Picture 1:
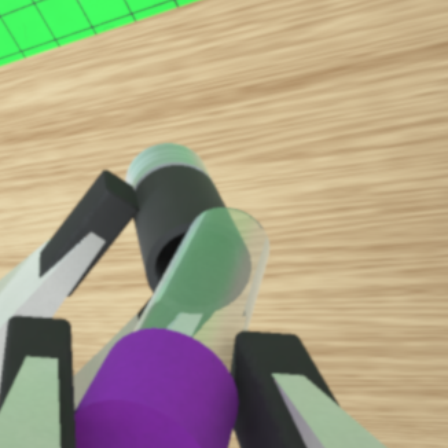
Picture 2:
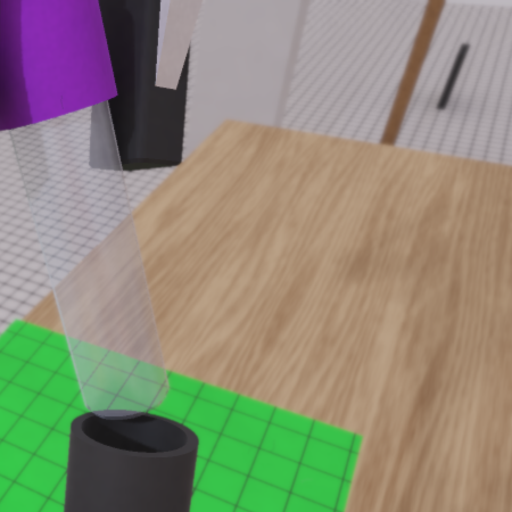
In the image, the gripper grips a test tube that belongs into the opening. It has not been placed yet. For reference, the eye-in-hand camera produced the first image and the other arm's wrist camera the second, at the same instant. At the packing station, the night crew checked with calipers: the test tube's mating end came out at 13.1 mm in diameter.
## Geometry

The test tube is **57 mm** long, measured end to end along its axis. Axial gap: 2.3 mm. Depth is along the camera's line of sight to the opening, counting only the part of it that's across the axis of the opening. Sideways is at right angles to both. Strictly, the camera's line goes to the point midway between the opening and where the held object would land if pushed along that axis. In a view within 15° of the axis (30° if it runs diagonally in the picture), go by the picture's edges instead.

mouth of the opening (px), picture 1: (198, 268)
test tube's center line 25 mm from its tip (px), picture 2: (89, 245)
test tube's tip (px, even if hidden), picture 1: (229, 241)
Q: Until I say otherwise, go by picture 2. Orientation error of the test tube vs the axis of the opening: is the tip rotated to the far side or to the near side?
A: far side
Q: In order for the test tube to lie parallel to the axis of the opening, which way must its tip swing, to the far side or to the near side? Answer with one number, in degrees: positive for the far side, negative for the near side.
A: -14
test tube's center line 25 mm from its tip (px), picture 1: (199, 314)
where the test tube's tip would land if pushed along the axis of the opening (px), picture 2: (125, 412)
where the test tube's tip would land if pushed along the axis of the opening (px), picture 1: (226, 235)
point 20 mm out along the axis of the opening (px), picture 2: (148, 292)
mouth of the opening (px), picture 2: (133, 431)
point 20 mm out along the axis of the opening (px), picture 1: (222, 337)
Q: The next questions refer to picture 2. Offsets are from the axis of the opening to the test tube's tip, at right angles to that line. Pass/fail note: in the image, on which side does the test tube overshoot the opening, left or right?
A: Left
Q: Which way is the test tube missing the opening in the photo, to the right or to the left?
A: It's missing it to the left.
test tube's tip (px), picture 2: (127, 398)
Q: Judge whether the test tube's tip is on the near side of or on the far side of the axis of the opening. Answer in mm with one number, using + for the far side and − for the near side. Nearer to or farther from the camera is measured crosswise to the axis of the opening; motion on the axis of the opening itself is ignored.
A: 7.6
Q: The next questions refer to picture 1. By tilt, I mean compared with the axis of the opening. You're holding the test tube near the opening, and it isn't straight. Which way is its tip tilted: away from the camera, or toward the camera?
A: away
